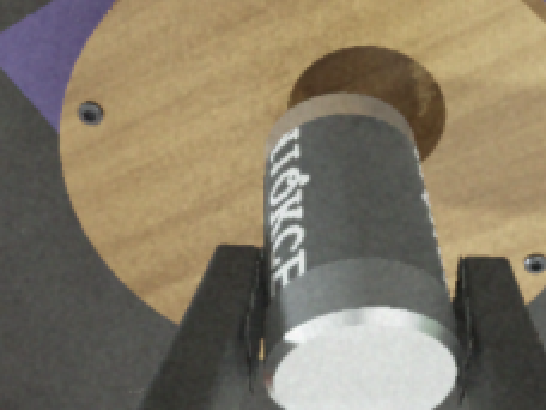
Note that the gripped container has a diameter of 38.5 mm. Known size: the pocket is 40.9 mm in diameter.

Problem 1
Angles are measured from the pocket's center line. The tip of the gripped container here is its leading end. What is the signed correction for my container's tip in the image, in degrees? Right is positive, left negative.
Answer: 7°
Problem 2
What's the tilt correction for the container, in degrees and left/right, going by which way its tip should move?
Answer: 7° right
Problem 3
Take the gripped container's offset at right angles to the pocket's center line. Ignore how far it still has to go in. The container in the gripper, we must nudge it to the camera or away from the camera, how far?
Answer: To the camera, 7.1 mm.
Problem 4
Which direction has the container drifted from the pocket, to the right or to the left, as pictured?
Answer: It has drifted to the left.
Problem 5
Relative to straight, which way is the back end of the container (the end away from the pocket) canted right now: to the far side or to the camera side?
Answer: Far side
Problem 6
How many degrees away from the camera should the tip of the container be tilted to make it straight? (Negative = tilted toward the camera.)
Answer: 5°
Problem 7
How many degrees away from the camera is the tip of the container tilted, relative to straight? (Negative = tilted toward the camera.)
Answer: -5°
